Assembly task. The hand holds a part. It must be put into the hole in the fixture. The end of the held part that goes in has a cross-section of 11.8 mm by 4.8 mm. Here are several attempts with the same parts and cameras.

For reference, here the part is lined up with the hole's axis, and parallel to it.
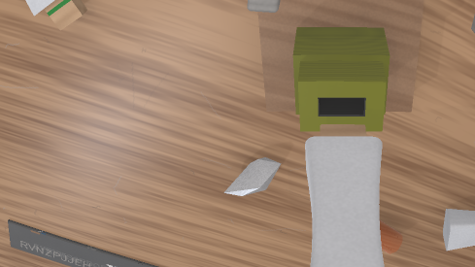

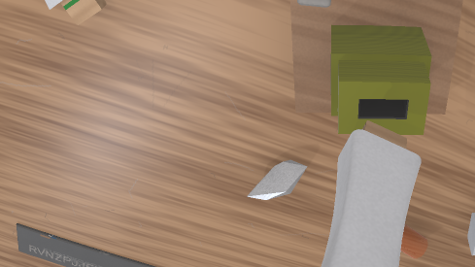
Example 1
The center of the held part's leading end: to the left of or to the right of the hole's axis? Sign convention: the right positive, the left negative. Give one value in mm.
-1
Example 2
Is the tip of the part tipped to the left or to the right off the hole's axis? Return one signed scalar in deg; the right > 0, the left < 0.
10.2
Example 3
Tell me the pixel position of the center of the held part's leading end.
(383, 135)
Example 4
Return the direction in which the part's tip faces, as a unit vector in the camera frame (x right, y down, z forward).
[0.18, -0.71, 0.68]
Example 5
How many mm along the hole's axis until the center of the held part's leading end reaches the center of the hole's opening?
6 mm

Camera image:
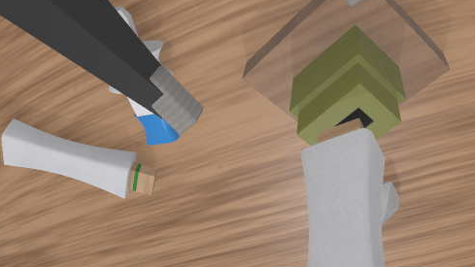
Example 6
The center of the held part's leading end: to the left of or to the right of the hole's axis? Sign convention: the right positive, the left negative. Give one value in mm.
-2
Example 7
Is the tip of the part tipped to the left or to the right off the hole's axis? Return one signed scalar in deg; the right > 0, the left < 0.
0.0
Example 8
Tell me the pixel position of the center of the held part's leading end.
(342, 131)
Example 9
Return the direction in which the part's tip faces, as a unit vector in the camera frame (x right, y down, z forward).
[0.00, -0.73, 0.69]
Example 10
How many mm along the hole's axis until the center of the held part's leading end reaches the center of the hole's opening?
6 mm

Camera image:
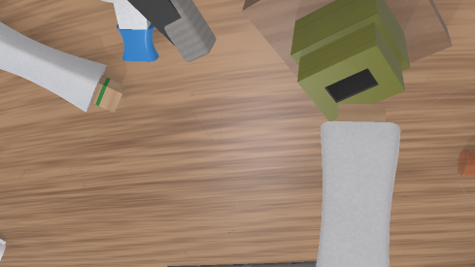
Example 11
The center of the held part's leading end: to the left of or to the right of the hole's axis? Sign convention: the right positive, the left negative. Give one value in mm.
3
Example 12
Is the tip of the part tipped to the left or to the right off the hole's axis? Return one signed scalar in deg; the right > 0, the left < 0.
3.5
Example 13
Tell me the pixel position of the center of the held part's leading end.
(362, 110)
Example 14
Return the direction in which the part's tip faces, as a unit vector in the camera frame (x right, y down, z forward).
[0.08, -0.82, 0.56]
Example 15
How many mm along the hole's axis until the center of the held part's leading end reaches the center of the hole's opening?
11 mm

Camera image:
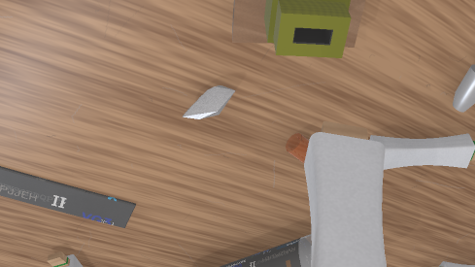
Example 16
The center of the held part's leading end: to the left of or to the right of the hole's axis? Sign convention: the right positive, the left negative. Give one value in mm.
1
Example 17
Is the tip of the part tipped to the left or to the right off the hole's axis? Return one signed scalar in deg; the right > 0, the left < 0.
8.0
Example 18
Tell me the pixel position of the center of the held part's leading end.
(343, 131)
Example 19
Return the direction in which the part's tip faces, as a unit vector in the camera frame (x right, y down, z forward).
[0.00, -0.73, 0.69]
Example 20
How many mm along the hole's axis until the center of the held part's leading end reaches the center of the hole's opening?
54 mm
